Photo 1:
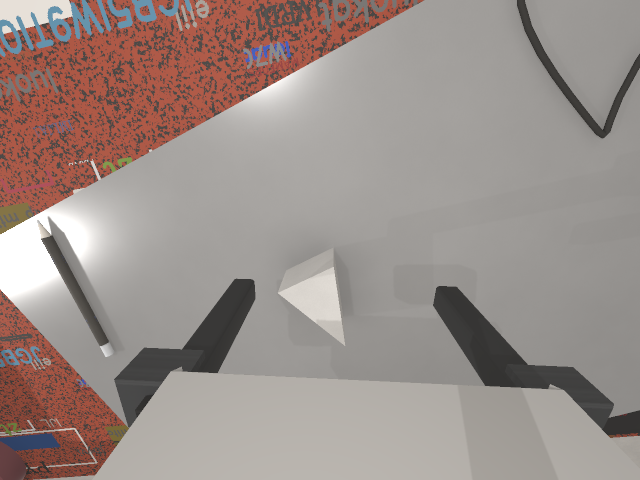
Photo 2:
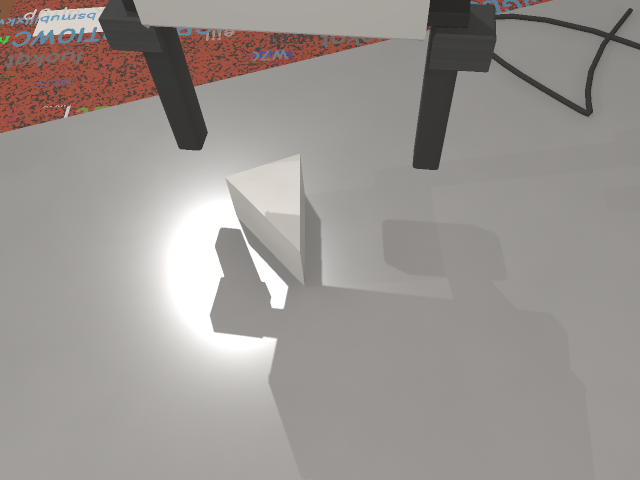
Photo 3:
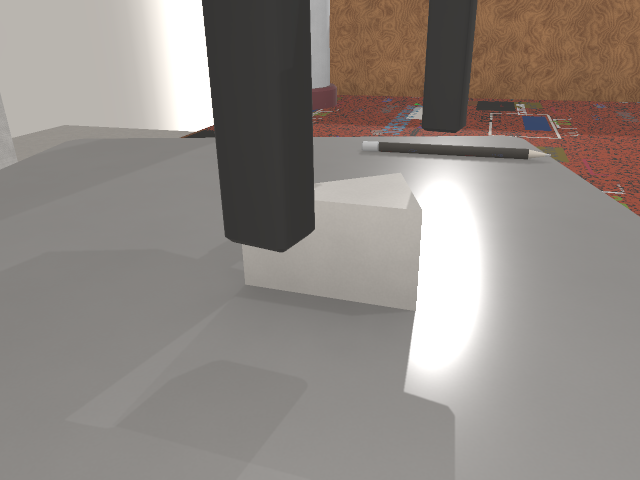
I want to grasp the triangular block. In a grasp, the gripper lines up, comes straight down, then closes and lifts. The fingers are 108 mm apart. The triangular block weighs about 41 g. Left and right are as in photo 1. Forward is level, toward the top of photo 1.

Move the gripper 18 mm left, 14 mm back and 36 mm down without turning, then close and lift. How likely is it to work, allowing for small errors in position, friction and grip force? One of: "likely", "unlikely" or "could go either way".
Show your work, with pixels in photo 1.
Open fingertips: [246, 281] and [388, 286]
Their height above the table: 14 mm
Way in: clear.
The fingers overlap it by 22 mm from their tips.
Width at the pads: 41 mm
Once gripped, the pads press on it head-on.
Weight: about 41 g
Center of mass: [320, 290], 8 mm horizontally from the middle of where it's gripped
The pads can hold that.
Answer: likely

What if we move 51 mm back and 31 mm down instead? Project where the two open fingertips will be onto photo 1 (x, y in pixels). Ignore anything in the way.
[271, 326] and [410, 332]

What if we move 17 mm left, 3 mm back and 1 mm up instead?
[227, 292] and [404, 299]
